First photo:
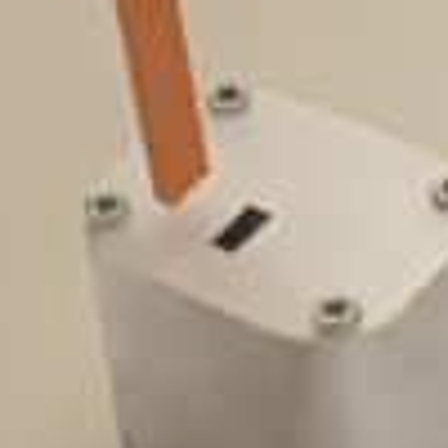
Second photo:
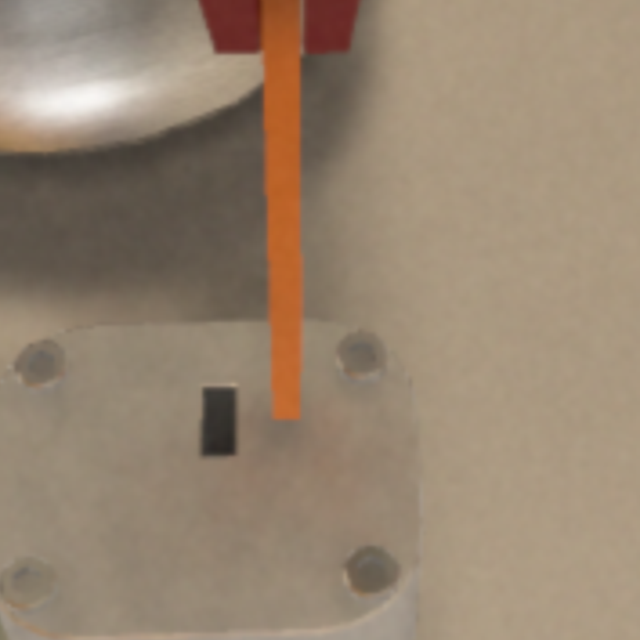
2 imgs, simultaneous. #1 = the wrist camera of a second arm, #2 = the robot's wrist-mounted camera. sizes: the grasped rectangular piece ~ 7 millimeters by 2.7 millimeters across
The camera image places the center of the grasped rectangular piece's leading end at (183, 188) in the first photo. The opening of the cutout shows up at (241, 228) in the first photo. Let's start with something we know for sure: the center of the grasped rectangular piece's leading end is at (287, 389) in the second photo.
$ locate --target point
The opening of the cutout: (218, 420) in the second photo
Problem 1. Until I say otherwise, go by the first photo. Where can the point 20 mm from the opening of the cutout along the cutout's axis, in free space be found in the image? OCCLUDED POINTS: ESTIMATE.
(223, 94)

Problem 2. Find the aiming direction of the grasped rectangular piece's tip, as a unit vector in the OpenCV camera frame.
[0.17, 0.81, 0.57]

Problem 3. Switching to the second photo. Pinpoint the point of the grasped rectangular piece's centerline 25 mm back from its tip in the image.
(285, 252)

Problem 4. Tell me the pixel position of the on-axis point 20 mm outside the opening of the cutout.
(206, 323)

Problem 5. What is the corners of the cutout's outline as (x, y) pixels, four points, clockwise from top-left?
(201, 386), (236, 385), (236, 454), (201, 455)

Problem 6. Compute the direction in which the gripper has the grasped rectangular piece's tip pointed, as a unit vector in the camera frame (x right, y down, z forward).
[-0.03, 0.57, 0.82]

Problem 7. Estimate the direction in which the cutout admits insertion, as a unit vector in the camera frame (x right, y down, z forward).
[-0.01, 0.55, 0.84]

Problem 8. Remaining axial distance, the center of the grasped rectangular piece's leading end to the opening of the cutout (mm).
3.8 mm

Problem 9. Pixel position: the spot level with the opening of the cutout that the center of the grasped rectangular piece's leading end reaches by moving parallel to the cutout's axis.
(288, 407)

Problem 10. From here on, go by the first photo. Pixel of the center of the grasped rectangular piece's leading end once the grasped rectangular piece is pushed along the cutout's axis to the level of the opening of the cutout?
(186, 213)

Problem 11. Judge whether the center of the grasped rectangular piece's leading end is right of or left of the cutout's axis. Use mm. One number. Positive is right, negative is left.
-6.0

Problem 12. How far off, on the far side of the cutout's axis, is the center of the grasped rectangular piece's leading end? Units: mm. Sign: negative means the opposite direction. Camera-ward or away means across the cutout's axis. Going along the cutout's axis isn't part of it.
3.9

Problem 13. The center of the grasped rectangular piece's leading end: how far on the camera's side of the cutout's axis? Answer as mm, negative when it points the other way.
-3.9
